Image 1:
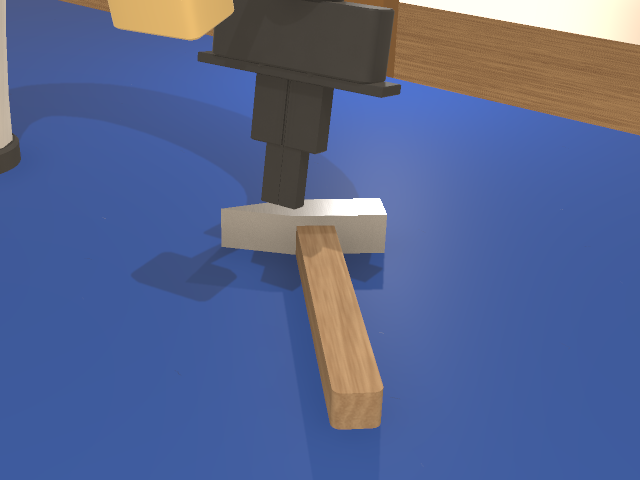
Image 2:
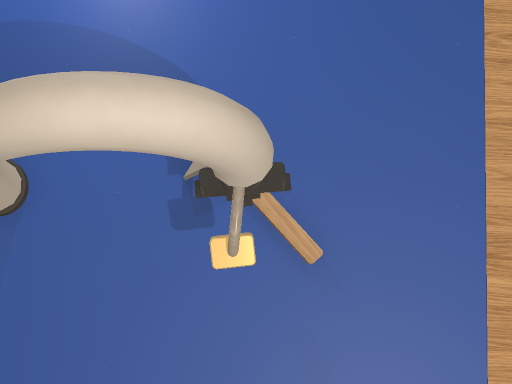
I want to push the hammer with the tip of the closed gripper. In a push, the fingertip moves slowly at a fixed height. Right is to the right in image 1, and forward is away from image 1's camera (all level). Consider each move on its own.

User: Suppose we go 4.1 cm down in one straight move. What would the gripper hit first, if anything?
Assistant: Nothing

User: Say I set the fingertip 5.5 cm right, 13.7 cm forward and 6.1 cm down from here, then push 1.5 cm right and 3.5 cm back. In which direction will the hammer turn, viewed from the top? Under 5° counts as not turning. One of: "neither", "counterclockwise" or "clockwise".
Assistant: clockwise

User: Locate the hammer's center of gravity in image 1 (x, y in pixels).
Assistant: (319, 234)

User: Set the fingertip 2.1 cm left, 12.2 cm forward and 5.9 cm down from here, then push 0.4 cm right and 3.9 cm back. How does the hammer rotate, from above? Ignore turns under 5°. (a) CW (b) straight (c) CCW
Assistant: c

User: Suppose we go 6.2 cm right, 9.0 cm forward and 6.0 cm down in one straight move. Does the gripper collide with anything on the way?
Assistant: Yes.

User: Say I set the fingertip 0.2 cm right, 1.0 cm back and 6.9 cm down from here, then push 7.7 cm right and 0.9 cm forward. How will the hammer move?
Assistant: It slides, and turns counterclockwise by about 35° (seen from above).

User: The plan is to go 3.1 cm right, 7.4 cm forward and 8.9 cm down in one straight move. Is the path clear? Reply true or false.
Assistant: false

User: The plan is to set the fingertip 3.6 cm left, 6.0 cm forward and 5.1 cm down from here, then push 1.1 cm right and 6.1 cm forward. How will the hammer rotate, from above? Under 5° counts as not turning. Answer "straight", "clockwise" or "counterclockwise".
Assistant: clockwise

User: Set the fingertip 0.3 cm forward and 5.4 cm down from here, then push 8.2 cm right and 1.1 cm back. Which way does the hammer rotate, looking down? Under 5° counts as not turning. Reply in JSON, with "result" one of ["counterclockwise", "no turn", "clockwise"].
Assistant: {"result": "counterclockwise"}

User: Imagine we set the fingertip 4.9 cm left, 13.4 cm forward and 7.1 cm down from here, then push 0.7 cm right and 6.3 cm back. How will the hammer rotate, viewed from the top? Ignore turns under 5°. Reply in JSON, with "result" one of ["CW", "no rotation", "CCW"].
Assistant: {"result": "CCW"}
